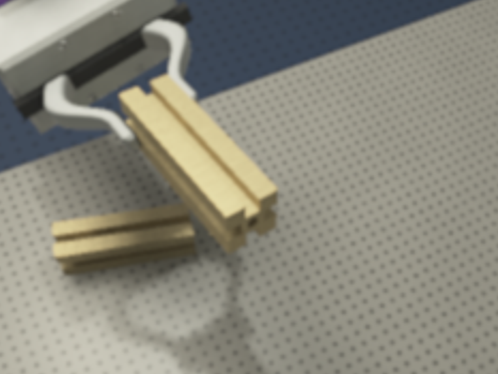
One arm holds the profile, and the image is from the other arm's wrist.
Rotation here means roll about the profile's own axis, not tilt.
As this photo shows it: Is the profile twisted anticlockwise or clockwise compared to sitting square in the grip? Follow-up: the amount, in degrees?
11° clockwise
